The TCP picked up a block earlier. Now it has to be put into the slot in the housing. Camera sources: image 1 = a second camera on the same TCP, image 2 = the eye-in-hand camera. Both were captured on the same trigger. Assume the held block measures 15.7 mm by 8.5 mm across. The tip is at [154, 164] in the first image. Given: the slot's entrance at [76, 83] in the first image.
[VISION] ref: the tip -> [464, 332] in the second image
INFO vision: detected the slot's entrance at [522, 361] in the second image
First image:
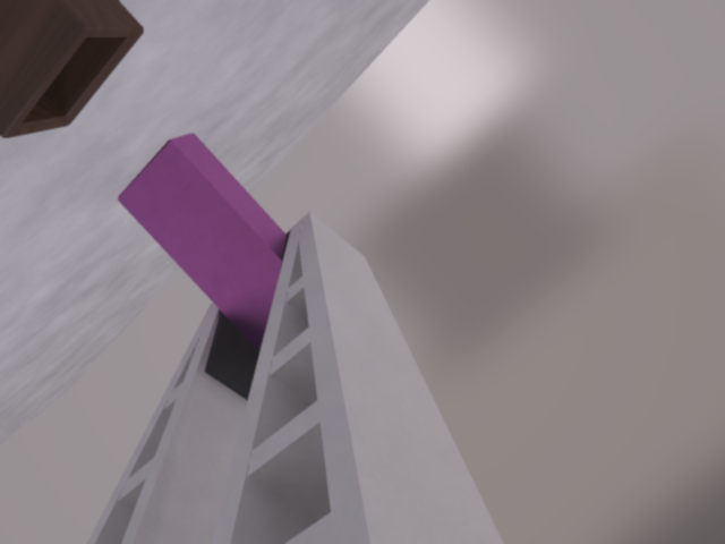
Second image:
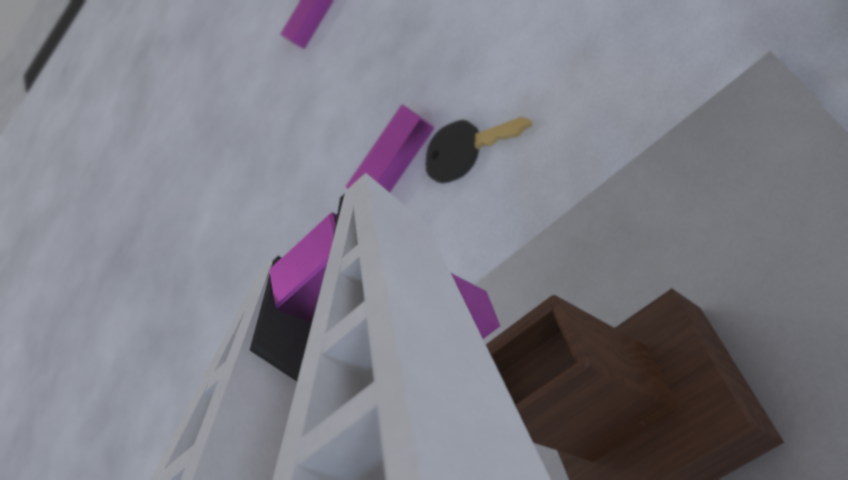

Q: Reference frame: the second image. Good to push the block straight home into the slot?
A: Yes. It's lined up and straight, so guide it straight in.
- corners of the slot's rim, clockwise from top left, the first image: [86, 41], [131, 40], [68, 119], [20, 128]
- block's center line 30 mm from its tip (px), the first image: [269, 289]
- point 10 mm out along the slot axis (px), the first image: [116, 126]
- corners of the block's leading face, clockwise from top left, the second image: [432, 337], [487, 295], [499, 326], [442, 369]
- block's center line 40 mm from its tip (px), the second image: [305, 261]
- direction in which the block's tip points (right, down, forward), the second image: [0.66, 0.36, 0.66]
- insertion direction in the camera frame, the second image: [0.66, 0.35, 0.66]
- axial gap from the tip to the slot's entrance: 18.8 mm
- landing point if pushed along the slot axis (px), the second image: [521, 357]
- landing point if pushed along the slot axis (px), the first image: [79, 83]
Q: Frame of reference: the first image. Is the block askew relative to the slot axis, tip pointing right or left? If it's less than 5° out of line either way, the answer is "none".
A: none
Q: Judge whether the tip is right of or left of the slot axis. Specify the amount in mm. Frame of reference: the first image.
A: right, 0.4 mm
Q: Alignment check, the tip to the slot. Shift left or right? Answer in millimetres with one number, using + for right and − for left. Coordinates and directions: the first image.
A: -0.4
